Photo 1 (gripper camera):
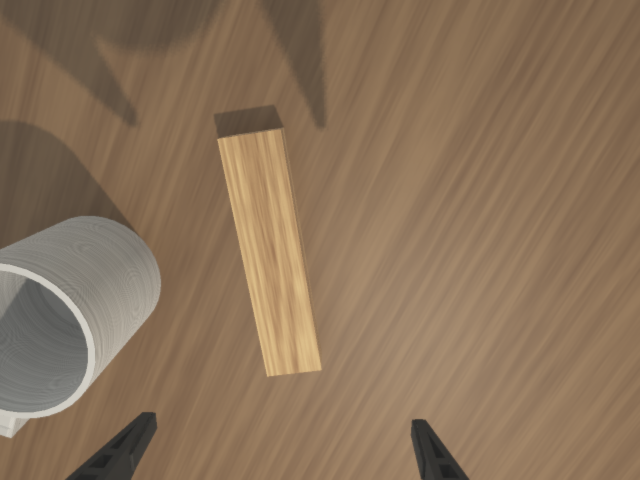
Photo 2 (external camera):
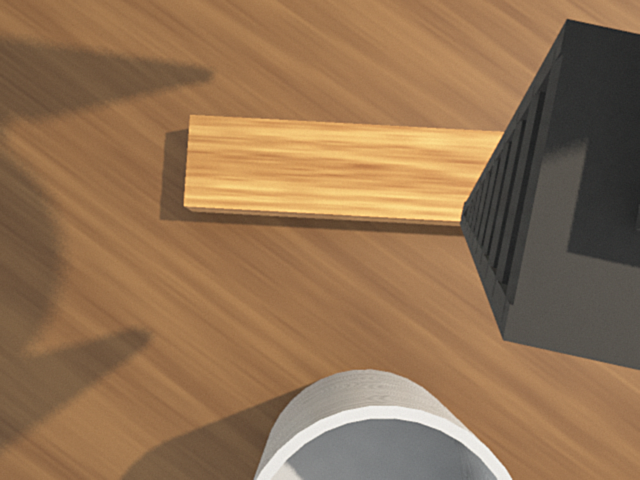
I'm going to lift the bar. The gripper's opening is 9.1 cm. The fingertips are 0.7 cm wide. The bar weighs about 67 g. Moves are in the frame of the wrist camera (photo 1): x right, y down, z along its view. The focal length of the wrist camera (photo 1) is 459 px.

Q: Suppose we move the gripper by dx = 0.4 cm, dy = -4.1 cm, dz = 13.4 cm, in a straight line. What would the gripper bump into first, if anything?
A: Nothing

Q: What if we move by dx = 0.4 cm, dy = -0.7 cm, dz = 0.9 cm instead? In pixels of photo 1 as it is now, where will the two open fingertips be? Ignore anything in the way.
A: (175, 392) and (416, 398)

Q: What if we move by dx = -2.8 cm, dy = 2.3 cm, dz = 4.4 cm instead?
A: (129, 432) and (329, 437)

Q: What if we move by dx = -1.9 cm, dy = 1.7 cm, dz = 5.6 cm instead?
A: (158, 409) and (348, 414)

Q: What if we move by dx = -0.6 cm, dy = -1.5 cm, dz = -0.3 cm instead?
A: (135, 380) and (394, 386)
